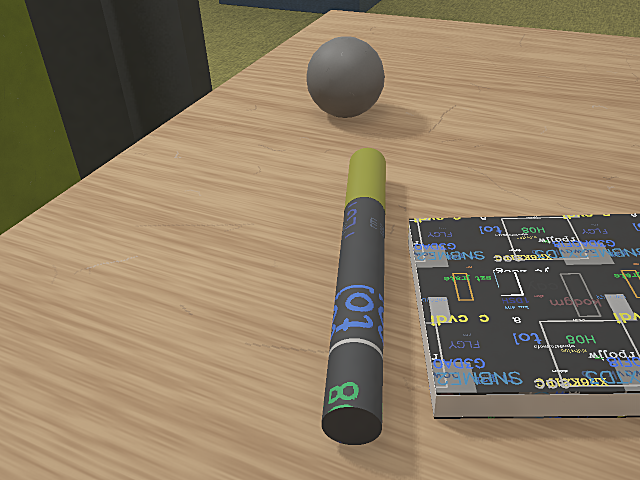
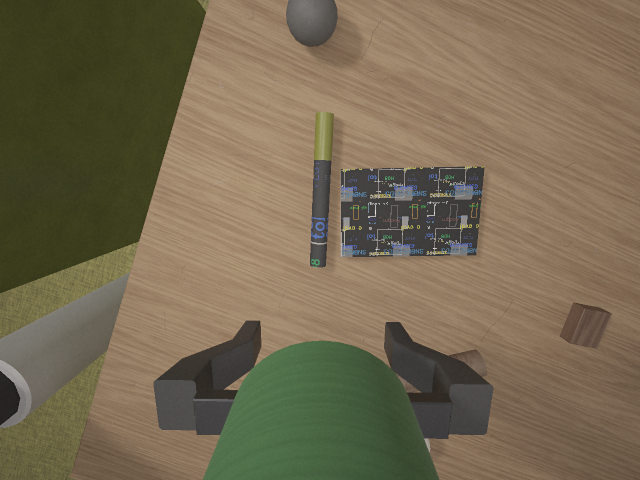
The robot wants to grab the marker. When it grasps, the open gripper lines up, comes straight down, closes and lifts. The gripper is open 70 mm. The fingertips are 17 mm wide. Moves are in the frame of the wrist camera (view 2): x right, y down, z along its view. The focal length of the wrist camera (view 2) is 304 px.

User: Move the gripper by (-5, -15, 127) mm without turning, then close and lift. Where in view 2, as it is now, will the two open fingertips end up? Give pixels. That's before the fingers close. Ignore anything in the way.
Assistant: (280, 278) and (351, 279)

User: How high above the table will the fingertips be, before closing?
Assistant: 12 mm

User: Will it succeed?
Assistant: No
